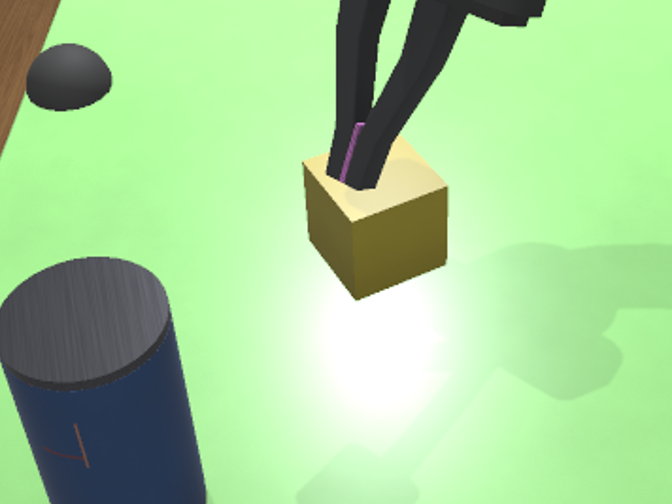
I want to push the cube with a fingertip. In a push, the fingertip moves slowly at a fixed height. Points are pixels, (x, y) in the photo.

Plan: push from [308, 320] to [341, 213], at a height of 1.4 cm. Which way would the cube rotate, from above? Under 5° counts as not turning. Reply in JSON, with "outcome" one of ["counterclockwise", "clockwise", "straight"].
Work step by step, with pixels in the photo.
In the photo, it goes mostly up.
The center of mass is at [375, 213]. Projected to the push's height, it's at [376, 232].
The push's line passes left of the center of mass.
Pushing up, left of the center of mass, turns it clockwise.
Answer: {"outcome": "clockwise"}
